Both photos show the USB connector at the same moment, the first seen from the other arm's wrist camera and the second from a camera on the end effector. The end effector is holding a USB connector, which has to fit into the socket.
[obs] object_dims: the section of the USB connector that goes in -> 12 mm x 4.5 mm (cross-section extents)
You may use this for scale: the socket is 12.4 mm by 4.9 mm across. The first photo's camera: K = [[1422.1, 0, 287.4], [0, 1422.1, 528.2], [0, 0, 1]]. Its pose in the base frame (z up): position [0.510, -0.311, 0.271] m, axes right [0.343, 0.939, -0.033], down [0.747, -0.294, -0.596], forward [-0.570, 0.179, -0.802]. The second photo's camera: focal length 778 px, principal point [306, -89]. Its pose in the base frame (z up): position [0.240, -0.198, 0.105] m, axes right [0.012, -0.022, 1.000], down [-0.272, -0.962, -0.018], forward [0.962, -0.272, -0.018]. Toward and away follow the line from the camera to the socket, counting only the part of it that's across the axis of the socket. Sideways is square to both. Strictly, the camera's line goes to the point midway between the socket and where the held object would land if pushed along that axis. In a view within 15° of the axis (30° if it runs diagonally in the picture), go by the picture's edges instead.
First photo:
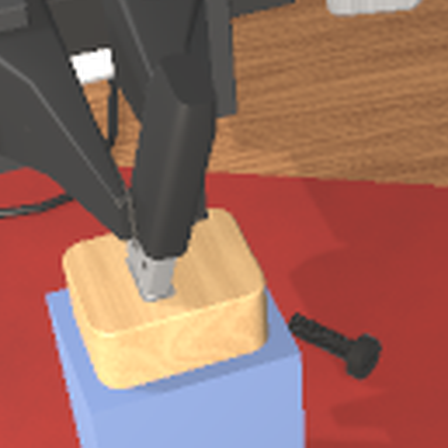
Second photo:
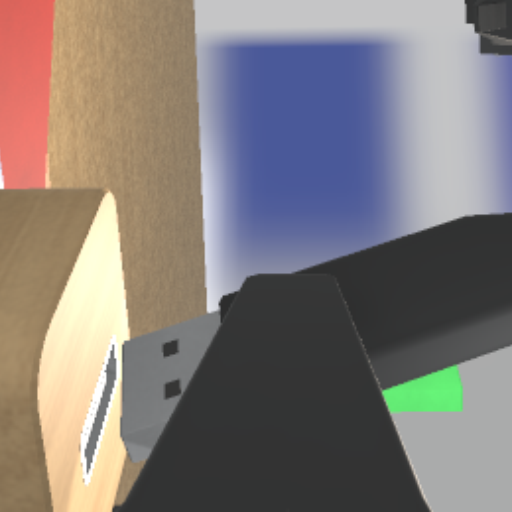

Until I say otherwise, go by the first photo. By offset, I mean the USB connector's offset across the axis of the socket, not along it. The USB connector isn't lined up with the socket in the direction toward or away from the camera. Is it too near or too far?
Too near
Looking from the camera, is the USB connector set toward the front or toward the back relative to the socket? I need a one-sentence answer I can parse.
It is set toward the front.
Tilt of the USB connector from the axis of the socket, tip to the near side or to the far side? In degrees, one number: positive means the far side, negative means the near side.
+9
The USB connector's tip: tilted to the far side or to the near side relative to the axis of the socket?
Far side
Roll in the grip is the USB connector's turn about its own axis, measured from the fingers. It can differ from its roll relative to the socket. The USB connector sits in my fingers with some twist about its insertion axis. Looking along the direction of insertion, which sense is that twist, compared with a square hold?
Counterclockwise
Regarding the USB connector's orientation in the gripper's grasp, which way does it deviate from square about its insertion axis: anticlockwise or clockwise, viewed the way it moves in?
Anticlockwise
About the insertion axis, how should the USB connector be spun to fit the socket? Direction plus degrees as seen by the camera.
CW 4°
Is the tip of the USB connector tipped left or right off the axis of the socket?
Left
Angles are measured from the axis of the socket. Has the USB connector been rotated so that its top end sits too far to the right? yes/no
yes
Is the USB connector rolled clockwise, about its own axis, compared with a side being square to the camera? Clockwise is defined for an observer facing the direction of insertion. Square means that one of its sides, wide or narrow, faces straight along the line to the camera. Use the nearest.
No
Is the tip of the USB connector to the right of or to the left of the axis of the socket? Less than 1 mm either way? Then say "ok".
ok
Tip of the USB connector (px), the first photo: [146, 272]
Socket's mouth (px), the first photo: [150, 275]
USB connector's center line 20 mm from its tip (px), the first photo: [162, 201]
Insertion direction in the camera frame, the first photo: [0.03, 0.60, 0.80]
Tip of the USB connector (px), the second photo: [126, 399]
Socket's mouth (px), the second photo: [101, 405]
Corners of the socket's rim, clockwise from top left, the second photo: [113, 341], [117, 374], [87, 477], [82, 440]
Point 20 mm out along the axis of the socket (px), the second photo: [284, 403]
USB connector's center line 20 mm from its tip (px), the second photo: [299, 340]
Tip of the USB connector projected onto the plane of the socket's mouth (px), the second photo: [105, 399]
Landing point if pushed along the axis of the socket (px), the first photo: [148, 281]
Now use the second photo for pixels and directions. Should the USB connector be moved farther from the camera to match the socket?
No
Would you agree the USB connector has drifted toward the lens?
No
